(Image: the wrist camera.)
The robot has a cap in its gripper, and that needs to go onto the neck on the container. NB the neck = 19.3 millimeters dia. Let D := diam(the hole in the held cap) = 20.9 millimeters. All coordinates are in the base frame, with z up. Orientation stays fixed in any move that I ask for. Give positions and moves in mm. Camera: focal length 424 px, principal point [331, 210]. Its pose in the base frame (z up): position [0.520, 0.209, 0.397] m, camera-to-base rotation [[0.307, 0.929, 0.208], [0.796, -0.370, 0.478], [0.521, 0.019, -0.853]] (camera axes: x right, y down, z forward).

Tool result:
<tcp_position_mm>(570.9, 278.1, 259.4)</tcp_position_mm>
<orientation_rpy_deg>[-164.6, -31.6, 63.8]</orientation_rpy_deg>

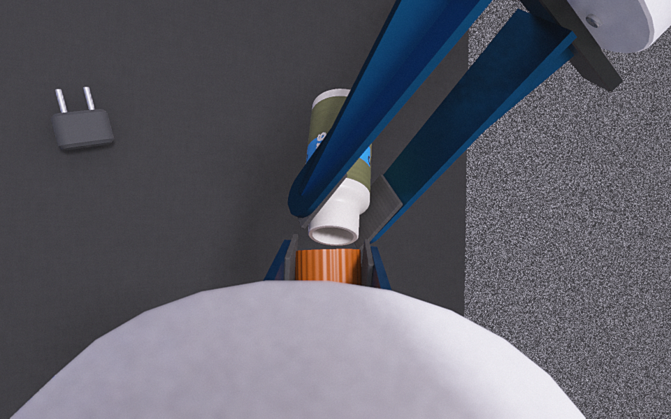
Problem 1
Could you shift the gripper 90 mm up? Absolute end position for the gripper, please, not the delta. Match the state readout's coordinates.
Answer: (570.9, 278.1, 349.4)
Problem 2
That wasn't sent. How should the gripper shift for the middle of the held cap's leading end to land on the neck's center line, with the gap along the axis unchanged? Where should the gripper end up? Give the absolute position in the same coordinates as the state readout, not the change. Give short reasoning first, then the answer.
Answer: Now at (570.9, 278.1, 259.4)
Move by (1.2, 1.4, 0.0)
x: 570.9 + 1.2 = 572.1
y: 278.1 + 1.4 = 279.5
z: 259.4 + 0.0 = 259.4
Final answer: (572.1, 279.5, 259.4)
